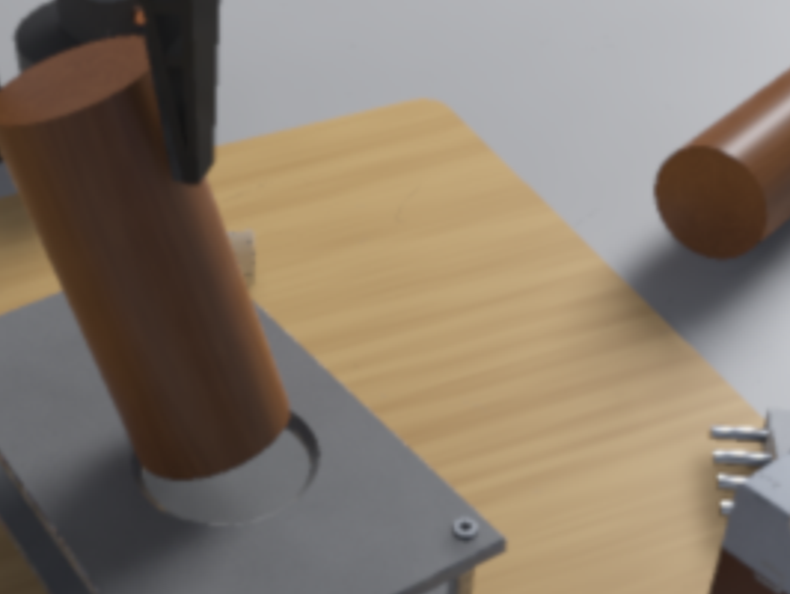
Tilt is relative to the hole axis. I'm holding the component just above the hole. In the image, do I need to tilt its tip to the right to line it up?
No

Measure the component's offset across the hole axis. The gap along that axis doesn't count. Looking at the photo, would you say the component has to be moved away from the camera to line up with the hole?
No

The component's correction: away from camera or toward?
Toward the camera.

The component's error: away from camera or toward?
Away from the camera.

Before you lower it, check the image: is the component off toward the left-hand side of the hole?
Yes

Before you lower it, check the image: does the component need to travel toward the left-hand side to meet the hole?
No

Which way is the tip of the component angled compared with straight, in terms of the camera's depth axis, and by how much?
Toward the camera, 8°
